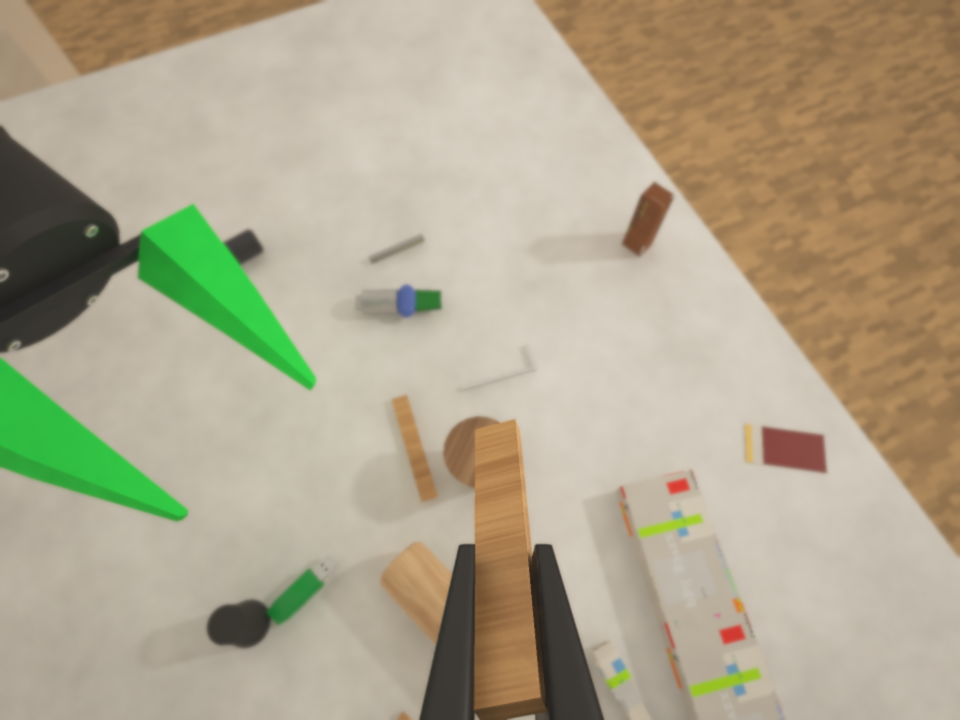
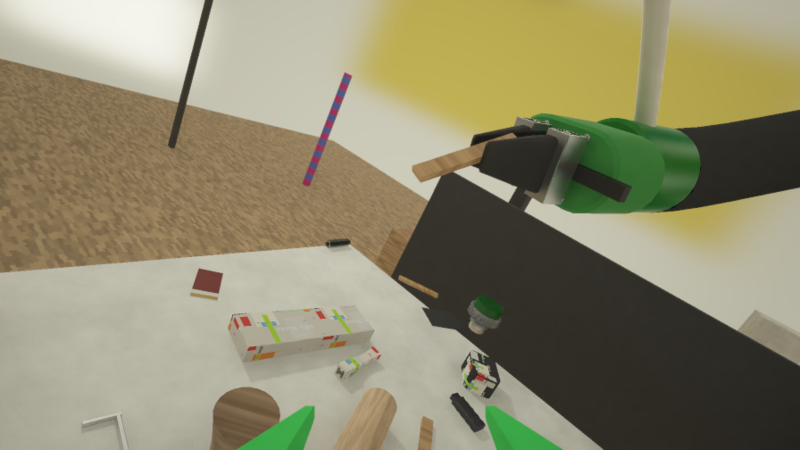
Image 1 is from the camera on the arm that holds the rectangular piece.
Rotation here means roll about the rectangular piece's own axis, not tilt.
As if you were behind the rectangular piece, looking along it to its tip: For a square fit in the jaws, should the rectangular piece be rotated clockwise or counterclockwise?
Clockwise
